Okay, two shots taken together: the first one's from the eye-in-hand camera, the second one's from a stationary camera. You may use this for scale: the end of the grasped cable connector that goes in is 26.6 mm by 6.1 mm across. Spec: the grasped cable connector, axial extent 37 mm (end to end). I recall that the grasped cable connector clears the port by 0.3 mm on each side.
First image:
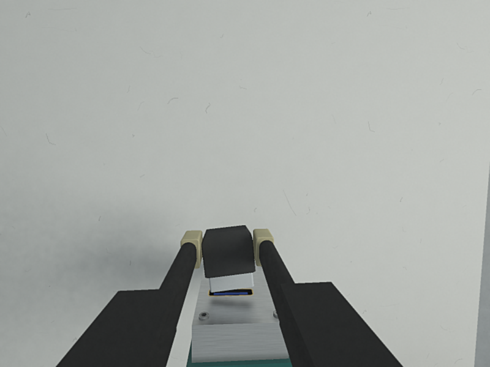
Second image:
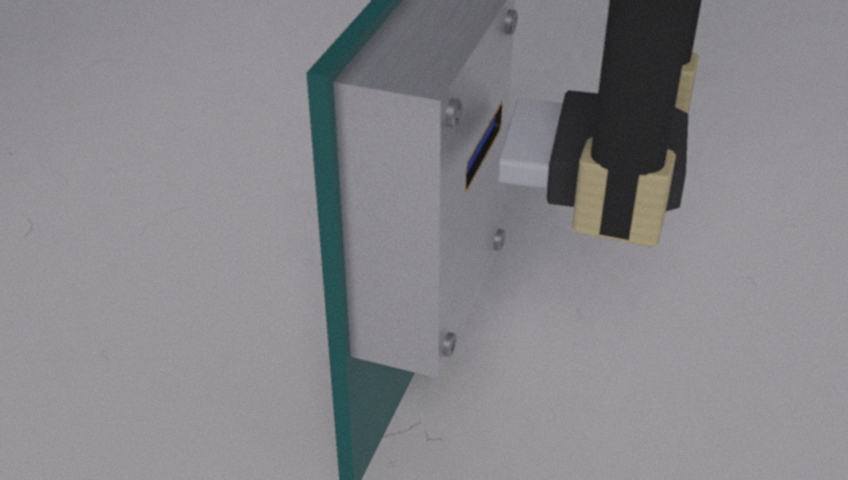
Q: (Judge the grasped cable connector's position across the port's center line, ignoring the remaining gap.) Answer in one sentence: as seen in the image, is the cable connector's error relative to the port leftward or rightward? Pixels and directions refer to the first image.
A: Its error is rightward.
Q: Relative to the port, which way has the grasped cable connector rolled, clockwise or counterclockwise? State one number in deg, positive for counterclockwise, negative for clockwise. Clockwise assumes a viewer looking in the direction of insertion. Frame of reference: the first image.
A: 0
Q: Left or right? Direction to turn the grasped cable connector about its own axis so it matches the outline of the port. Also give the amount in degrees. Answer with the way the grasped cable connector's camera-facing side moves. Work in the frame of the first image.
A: 0°
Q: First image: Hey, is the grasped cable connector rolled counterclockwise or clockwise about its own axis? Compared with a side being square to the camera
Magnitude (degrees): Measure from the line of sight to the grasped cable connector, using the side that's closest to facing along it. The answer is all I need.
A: 2° clockwise
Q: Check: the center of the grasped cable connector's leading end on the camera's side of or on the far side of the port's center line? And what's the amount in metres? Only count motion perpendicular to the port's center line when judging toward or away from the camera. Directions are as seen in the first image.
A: 0.0031 m to the camera's side
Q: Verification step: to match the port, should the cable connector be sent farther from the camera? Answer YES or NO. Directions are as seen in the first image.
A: YES
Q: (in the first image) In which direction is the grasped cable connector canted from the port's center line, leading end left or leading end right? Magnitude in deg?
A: 7° right
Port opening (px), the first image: (230, 292)
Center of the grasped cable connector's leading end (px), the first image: (232, 287)
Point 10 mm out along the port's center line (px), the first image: (231, 277)
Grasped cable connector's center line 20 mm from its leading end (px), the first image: (228, 256)
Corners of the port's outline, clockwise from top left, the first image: (209, 289), (251, 288), (252, 295), (208, 296)
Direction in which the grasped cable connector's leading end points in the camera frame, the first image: [0.09, 0.99, 0.12]
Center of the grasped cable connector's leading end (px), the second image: (508, 139)
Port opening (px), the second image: (484, 145)
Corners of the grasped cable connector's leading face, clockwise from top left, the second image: (517, 96), (516, 119), (497, 185), (498, 160)
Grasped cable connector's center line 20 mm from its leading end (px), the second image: (601, 149)
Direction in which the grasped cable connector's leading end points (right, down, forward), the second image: [-0.98, -0.13, 0.17]
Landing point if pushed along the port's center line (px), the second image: (484, 134)
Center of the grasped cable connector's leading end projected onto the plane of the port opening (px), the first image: (232, 295)
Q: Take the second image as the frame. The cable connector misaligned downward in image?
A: No
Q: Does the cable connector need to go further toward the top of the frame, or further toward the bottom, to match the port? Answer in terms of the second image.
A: Further toward the bottom
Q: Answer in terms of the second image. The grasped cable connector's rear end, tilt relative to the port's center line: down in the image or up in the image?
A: Up
